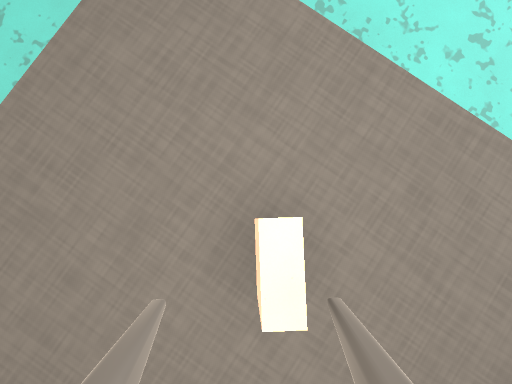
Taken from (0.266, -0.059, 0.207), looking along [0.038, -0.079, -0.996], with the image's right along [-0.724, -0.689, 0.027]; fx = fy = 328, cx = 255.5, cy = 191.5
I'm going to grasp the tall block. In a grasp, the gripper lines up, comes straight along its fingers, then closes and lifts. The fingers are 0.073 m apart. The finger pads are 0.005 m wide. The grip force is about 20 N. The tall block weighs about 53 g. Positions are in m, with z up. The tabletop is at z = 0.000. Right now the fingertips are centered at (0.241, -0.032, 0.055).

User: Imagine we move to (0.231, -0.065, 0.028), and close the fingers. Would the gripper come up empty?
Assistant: No

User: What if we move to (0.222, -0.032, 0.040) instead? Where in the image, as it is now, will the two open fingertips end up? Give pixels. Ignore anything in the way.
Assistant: (200, 322) and (347, 320)

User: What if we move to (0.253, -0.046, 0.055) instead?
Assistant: (168, 261) and (328, 260)

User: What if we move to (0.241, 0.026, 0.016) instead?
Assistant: (108, 363) and (240, 361)

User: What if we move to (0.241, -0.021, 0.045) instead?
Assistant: (154, 313) and (306, 311)
